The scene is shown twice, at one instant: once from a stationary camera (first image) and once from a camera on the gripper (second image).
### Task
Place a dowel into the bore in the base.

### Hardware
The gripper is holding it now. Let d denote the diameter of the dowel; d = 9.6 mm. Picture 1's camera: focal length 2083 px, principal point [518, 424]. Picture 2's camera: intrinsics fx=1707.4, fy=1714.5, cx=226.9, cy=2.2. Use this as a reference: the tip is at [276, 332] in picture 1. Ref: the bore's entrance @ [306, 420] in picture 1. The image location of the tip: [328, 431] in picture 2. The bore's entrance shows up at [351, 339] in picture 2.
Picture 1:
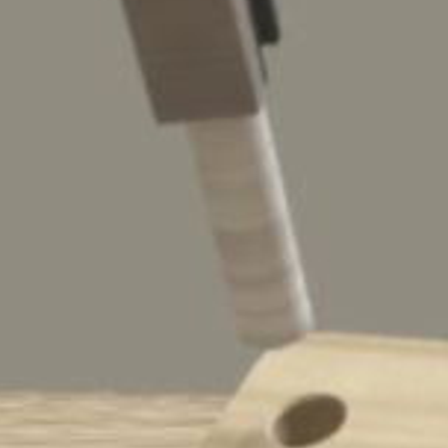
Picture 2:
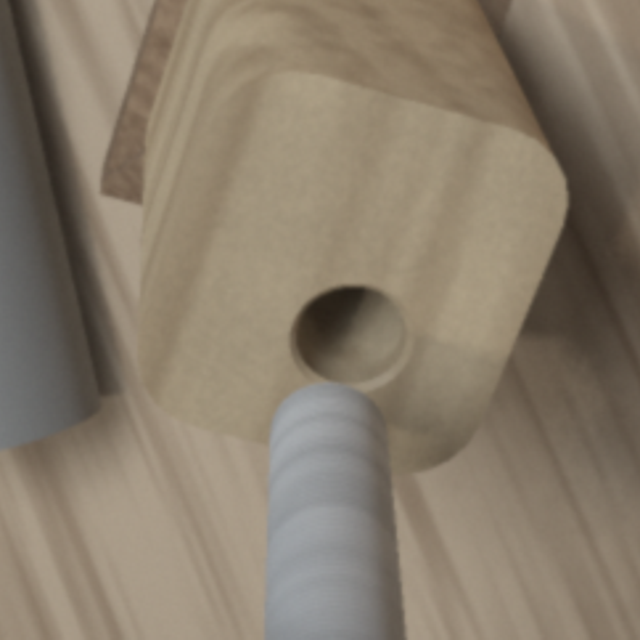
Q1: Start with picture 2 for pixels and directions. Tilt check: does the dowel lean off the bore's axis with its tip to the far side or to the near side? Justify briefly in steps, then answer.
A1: Tip at [328, 431]
20 mm back along its center line: [333, 581]
If it were straight, that would be at [352, 593]
The difference has a component of 14.7 px to the near side
At about 11.71 px/mm, that's 14.7 / 11.71 = 1.3 mm
Its tail end leans asin(1.3 / 20) = 4° that way, so its tip points to the far side
Answer: Far side

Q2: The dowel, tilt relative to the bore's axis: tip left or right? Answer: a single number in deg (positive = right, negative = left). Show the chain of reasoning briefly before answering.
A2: Tip at [328, 431]
20 mm back along its center line: [333, 581]
If it were straight, that would be at [352, 593]
The difference has a component of 17.1 px left
At about 14.14 px/mm, that's 17.1 / 14.14 = 1.2 mm
Its tail end leans asin(1.2 / 20) = 3° that way, so its tip points right
Answer: 3

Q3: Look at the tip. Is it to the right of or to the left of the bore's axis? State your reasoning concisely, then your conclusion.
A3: Tip at [328, 431], bore at [351, 339]
Gap along the axis ≈ 12.4 mm
Pushed straight in, it lands at [316, 351]
Its miss has a component of 36.7 px left
Scale that way ≈ 11.3 px/mm
Offset = 36.7 / 11.3 = 3.2 mm
Answer: Left
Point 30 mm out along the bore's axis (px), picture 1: [244, 232]
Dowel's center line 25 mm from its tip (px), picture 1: [235, 160]
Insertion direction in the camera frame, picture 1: [0.19, 0.76, 0.63]
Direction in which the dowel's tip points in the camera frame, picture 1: [0.13, 0.81, 0.58]
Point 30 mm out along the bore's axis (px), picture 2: [392, 557]
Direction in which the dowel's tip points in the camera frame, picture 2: [0.04, -0.29, 0.96]
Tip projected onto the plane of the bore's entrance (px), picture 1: [301, 406]
